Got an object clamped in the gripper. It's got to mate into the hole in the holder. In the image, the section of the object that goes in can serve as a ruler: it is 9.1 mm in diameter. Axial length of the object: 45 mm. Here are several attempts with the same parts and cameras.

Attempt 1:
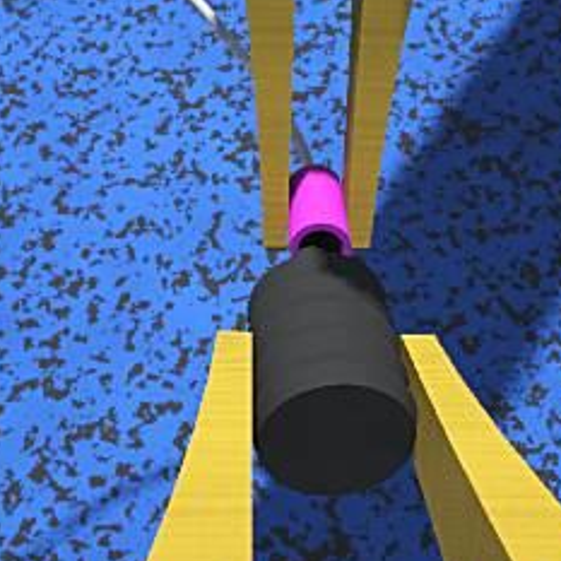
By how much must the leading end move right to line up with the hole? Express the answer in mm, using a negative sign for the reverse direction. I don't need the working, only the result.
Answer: 2

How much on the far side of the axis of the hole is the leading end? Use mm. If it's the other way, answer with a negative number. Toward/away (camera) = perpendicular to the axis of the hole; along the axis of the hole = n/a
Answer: -5

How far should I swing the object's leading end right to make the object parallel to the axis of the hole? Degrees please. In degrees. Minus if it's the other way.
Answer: 2

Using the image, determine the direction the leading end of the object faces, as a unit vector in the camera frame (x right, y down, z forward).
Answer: [-0.06, -0.55, 0.84]

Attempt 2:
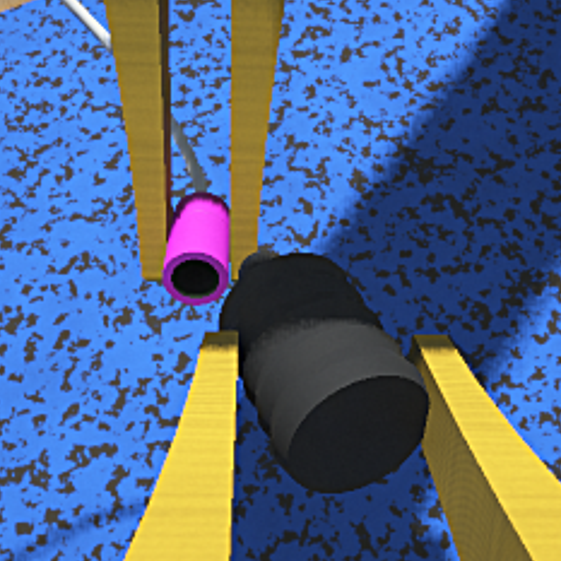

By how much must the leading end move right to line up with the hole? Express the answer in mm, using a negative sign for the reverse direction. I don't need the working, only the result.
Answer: -12

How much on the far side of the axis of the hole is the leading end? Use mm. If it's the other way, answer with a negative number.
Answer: -5

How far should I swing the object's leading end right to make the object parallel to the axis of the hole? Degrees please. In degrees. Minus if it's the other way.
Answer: 19

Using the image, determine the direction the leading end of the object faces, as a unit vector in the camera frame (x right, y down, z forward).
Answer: [-0.35, -0.52, 0.78]

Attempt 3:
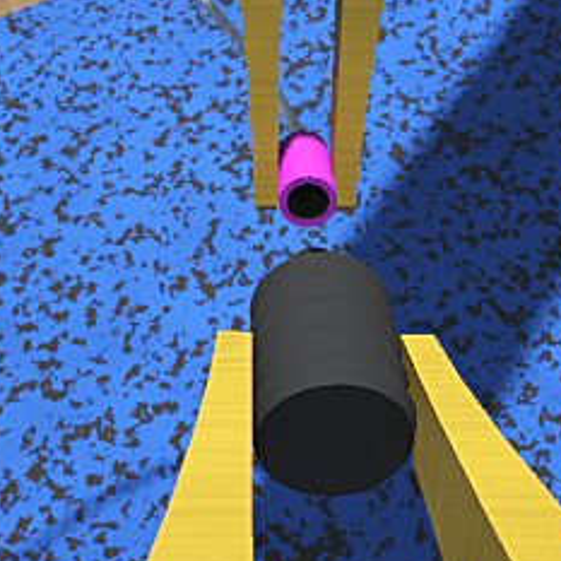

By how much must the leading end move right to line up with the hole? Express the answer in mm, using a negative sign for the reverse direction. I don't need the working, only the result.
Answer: 0

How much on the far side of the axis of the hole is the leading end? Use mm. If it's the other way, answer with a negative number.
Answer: 0

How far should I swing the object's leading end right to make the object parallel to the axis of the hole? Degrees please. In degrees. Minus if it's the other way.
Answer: 0

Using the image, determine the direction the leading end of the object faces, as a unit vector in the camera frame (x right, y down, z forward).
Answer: [-0.03, -0.55, 0.84]

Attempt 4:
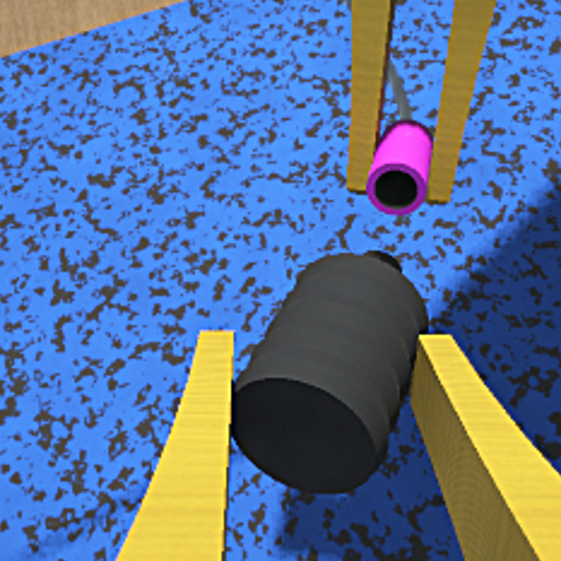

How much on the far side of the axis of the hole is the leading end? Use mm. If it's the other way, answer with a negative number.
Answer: 4

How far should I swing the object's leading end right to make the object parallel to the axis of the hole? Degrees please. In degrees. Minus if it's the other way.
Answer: -7

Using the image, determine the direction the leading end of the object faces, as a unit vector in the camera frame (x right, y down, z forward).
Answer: [0.35, -0.52, 0.78]

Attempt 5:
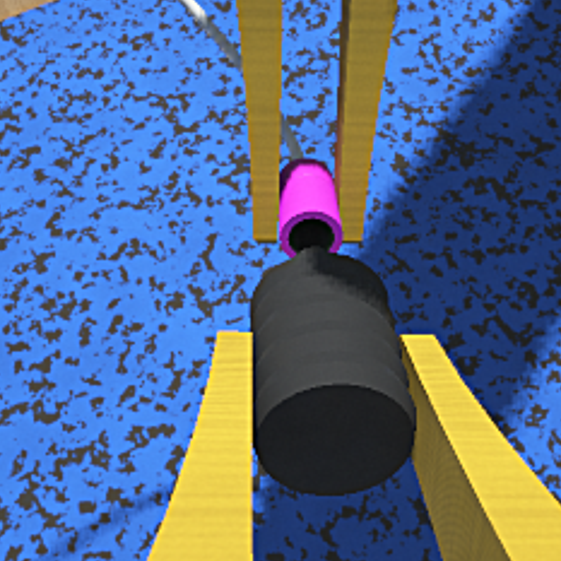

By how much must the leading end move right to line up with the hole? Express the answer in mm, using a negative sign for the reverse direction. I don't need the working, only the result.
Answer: 0

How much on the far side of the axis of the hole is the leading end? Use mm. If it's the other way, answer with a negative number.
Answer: 0

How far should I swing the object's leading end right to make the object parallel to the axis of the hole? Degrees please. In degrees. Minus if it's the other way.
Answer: 0

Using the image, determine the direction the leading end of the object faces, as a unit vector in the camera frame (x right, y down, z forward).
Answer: [-0.04, -0.55, 0.84]
